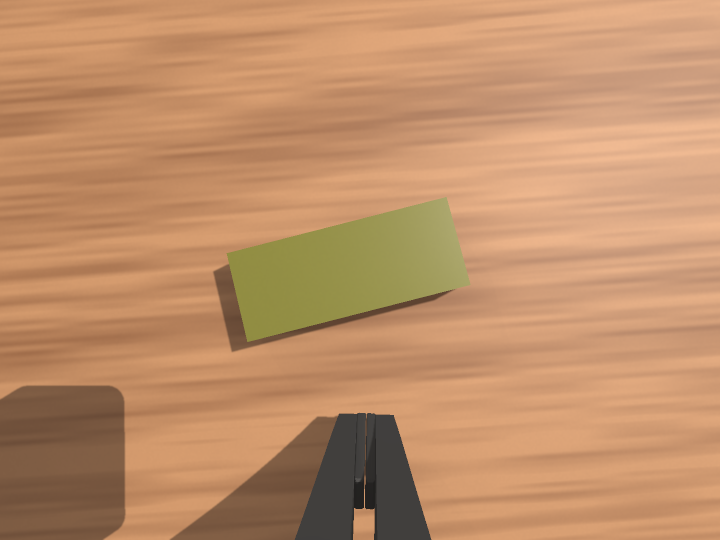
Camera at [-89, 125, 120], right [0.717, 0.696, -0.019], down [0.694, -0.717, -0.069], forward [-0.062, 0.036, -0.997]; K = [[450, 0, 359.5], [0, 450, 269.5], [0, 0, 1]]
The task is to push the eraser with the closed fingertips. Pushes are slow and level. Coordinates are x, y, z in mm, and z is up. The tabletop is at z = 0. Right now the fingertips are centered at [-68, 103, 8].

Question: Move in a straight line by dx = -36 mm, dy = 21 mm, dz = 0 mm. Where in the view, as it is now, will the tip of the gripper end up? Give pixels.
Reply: [322, 260]

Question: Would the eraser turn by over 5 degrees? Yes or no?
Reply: Yes

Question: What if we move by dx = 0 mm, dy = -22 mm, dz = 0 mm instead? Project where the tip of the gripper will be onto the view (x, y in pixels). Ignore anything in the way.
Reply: [302, 493]

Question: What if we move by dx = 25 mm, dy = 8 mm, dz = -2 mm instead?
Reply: [463, 473]
